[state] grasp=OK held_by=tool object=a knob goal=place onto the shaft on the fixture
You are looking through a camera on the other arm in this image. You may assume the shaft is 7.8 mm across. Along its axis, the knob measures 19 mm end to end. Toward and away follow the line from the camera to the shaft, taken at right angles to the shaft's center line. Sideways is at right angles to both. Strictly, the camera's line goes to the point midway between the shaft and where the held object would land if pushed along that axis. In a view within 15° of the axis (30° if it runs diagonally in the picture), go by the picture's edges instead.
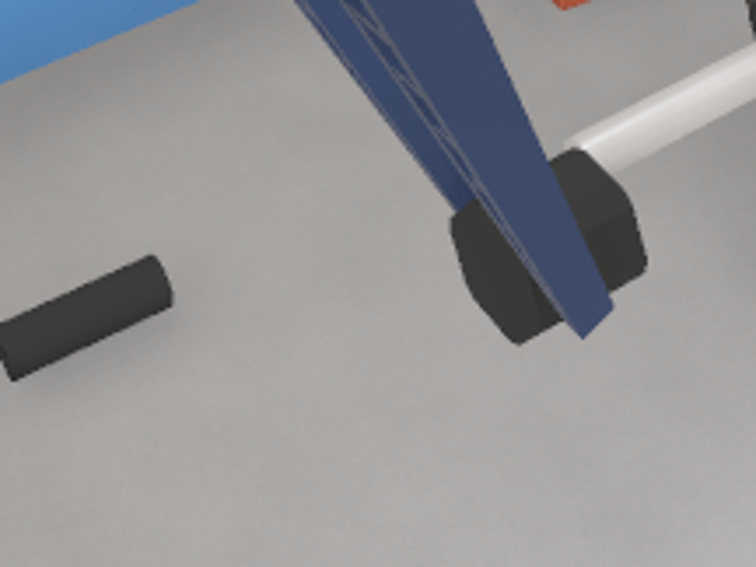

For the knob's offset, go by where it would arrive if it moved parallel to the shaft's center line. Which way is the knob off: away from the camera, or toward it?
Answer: toward
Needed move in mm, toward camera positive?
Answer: -3 mm
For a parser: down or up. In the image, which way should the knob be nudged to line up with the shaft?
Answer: up
